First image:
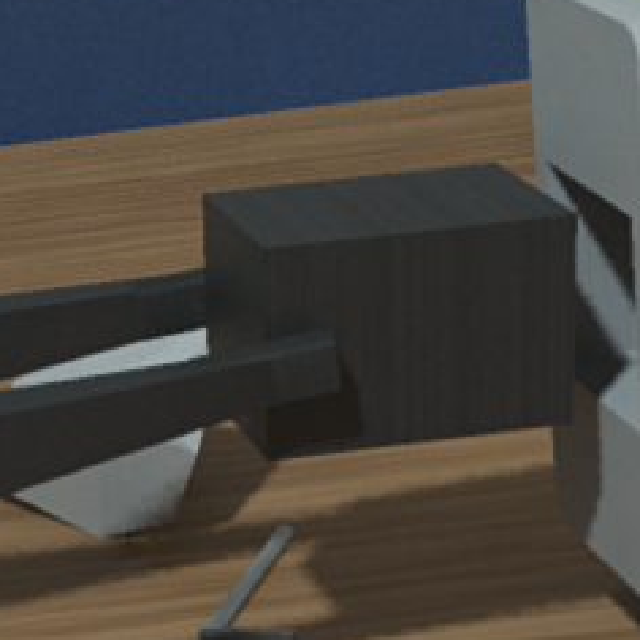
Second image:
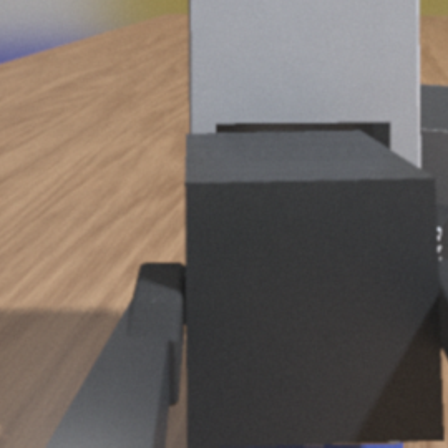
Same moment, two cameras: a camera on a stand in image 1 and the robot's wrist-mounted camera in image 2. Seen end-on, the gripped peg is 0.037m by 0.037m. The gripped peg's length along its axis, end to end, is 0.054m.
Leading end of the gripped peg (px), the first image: (533,290)
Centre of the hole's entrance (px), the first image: (592,294)
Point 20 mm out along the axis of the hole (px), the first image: (482,314)
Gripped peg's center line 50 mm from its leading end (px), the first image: (257,321)
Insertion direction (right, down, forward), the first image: [0.98, -0.18, 0.13]
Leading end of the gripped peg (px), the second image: (275,221)
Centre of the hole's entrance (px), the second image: (304,210)
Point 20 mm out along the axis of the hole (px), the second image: (315,241)
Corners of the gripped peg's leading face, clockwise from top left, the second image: (186,133), (360,130), (365,310), (187,314)
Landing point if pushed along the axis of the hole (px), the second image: (272,209)
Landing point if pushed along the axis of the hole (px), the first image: (577,281)
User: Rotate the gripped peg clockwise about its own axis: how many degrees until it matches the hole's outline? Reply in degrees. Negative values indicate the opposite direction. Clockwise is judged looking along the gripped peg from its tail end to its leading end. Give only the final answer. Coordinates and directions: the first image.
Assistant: 0
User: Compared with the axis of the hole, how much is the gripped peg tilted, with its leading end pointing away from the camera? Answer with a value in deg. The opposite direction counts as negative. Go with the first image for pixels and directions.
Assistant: +3
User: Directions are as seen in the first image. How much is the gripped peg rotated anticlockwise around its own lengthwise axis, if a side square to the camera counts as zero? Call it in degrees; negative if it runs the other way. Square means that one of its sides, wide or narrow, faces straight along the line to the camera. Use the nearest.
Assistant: -18
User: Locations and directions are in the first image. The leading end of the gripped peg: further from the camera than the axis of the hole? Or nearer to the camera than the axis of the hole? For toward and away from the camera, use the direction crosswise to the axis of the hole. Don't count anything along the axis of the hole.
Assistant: Further
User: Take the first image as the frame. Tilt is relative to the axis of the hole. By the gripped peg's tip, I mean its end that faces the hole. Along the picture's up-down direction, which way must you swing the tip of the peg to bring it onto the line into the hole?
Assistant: Upward
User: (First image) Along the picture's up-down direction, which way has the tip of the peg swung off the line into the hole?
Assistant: Downward
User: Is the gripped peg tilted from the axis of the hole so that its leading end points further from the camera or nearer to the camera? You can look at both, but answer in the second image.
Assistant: Further
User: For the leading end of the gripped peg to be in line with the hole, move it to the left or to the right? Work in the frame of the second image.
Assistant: Right
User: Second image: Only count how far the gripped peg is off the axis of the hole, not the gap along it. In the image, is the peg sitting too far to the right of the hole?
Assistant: No
